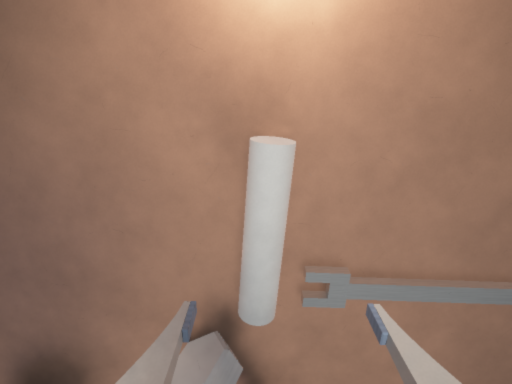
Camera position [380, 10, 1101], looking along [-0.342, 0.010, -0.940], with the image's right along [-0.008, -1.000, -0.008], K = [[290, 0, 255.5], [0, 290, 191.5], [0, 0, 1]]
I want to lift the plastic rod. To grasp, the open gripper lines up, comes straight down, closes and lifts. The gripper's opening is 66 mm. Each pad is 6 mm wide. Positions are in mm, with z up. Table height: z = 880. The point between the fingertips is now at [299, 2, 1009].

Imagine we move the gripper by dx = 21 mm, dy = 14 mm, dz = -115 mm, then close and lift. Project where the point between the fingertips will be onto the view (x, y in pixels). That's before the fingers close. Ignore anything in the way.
[251, 172]

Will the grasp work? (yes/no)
yes

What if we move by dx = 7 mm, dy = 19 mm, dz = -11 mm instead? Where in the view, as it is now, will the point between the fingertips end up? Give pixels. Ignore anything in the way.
[233, 274]

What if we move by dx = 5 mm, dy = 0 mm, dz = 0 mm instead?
[281, 297]

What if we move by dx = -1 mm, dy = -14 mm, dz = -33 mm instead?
[304, 262]

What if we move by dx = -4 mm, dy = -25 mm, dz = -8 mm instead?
[338, 301]
